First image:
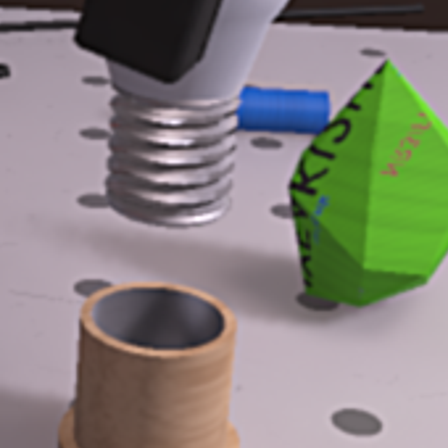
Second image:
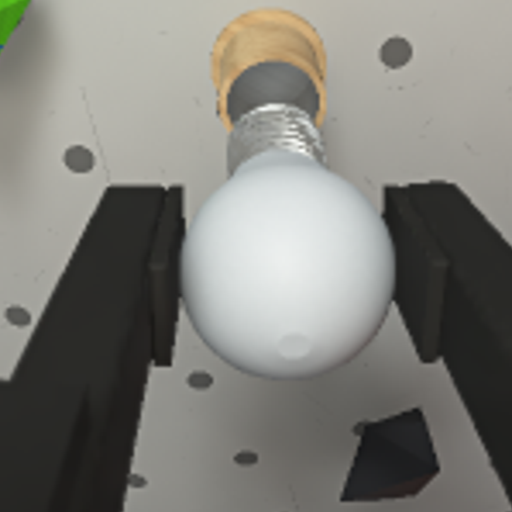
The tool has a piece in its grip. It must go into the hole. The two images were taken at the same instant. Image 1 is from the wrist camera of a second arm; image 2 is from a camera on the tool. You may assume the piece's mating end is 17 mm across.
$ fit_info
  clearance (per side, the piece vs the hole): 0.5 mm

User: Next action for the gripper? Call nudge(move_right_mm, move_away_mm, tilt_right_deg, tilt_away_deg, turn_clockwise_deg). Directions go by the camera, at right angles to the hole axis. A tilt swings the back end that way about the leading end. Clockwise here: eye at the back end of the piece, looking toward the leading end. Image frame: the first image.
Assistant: nudge(0.1, -0.4, 0, 0, 0)
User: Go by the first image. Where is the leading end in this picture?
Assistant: (166, 203)
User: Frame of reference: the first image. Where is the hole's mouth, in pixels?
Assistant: (158, 317)
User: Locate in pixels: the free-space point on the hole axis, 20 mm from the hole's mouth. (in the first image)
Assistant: (169, 178)
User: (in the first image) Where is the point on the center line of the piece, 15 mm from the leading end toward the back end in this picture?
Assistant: (175, 94)
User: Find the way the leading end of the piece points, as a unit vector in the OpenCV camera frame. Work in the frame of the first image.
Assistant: [-0.05, 0.96, 0.27]
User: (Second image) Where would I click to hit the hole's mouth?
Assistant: (273, 104)
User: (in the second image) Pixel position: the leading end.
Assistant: (275, 145)
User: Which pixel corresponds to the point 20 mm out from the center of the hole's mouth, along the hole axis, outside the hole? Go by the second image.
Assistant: (278, 155)
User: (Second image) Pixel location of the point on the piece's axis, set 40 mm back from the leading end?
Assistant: (289, 293)
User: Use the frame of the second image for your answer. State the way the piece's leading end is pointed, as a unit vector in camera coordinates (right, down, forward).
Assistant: [0.00, -0.44, 0.90]
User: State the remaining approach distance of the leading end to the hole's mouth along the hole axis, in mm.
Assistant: 16 mm
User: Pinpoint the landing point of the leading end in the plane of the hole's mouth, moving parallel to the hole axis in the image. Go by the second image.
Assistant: (271, 105)
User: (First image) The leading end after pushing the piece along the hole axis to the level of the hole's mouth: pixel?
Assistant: (158, 315)
